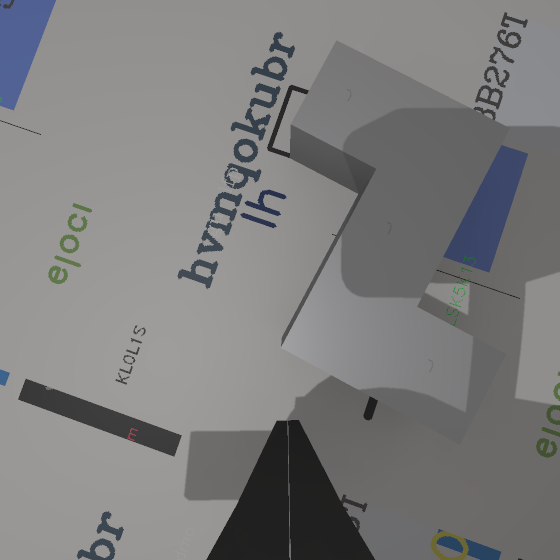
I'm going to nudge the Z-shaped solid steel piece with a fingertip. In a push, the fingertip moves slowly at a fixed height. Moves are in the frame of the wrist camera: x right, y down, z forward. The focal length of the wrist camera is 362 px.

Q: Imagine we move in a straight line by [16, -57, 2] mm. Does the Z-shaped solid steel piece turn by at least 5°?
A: Yes.

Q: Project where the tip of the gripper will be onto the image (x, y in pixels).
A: [339, 255]

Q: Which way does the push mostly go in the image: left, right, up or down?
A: up

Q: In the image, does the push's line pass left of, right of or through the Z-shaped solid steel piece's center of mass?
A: Left of it
